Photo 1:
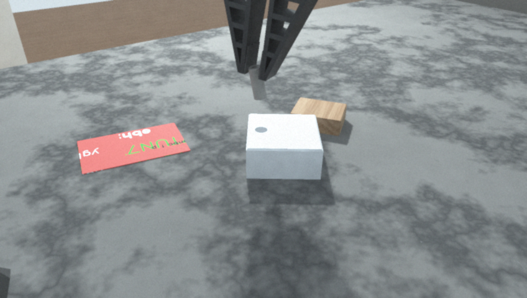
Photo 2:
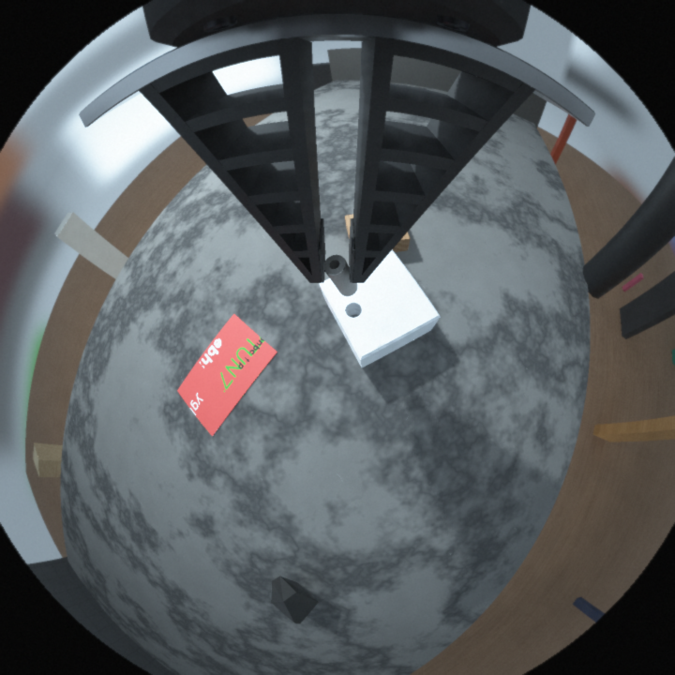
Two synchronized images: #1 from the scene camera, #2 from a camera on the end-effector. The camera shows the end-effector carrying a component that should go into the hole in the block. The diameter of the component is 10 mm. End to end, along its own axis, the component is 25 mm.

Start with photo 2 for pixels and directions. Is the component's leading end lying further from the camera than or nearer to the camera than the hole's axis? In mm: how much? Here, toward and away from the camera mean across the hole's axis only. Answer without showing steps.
0 mm
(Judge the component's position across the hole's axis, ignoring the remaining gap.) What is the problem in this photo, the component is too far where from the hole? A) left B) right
A
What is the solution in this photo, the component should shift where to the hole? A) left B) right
B
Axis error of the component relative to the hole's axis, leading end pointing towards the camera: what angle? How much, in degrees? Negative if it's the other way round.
-4
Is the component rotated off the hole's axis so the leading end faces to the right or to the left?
Right
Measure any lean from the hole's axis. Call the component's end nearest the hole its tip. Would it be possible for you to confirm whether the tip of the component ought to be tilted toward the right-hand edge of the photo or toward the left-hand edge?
It ought to be tilted toward the left-hand edge.
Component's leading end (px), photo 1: [260, 97]
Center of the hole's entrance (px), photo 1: [261, 129]
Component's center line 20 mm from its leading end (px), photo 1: [255, 72]
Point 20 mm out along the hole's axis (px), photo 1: [261, 106]
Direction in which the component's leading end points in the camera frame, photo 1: [0.17, 0.83, 0.53]
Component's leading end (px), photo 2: [348, 287]
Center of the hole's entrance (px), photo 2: [353, 309]
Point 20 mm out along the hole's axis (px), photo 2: [351, 294]
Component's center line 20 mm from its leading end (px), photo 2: [337, 269]
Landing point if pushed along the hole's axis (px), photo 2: [351, 309]
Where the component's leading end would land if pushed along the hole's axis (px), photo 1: [260, 129]
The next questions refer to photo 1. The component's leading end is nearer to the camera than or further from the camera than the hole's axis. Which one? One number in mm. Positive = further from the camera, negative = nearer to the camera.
1
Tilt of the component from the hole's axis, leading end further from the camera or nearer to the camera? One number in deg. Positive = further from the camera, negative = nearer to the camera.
1
